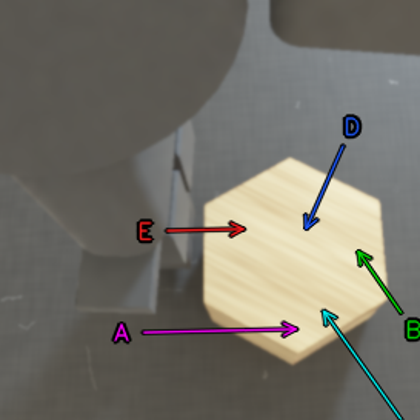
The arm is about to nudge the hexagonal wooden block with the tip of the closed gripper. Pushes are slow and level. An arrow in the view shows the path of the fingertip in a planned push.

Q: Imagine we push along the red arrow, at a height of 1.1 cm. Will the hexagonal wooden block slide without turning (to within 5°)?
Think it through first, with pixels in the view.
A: The push goes from [167, 230] to [243, 229].
In the view, it goes mostly right.
The center of mass is at [291, 264]. Projected to the push's height, it's at [290, 268].
The push's line passes above the center of mass.
Pushing right, above the center of mass, turns it clockwise.
Answer: No
